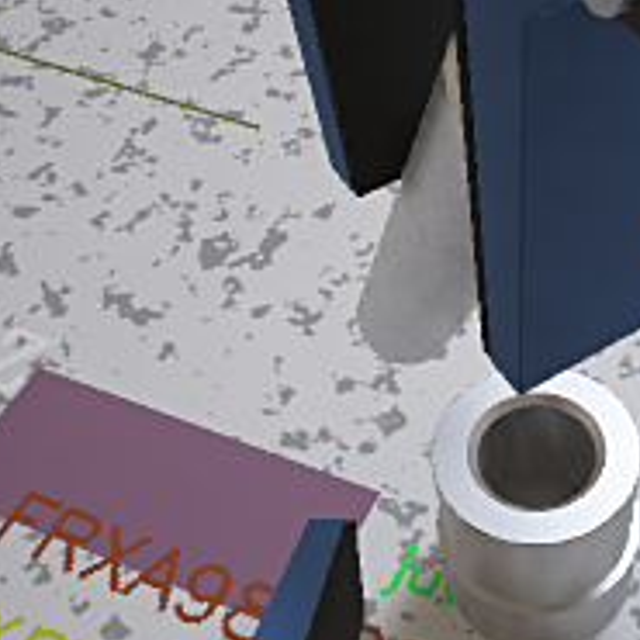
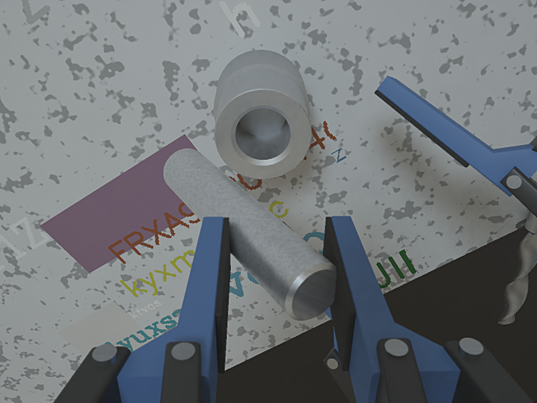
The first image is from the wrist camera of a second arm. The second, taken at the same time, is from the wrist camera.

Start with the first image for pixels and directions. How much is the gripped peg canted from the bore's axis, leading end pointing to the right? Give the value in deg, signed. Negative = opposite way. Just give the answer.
-14

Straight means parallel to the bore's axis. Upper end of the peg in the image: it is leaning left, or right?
right

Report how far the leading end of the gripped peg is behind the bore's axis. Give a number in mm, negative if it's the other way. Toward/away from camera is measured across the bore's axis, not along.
+23.9

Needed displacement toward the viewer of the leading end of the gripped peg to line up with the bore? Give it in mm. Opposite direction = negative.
+23.9

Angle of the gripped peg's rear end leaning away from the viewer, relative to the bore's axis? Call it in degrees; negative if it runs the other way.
-26

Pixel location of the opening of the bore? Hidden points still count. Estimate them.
(536, 450)

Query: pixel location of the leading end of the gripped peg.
(404, 319)

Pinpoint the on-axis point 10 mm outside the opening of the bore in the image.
(535, 420)

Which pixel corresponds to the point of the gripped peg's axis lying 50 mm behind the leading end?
(459, 221)

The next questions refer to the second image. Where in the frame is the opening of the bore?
(263, 136)

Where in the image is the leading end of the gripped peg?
(183, 168)

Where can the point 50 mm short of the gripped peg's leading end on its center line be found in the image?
(246, 228)

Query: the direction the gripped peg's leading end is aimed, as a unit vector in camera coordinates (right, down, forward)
[-0.52, -0.42, 0.74]

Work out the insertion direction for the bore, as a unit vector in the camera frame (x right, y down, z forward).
[-0.04, -0.50, 0.86]

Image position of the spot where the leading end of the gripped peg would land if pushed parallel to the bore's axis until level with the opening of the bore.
(187, 155)

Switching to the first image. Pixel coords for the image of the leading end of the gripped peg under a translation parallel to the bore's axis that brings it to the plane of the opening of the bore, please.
(413, 360)
